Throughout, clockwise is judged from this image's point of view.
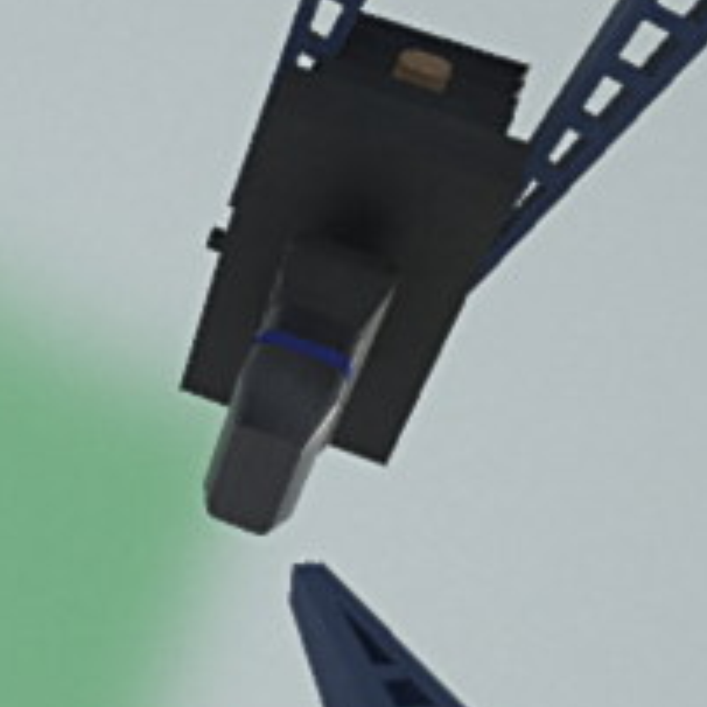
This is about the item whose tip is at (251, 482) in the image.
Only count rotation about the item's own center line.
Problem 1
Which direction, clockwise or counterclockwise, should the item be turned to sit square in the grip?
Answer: Clockwise
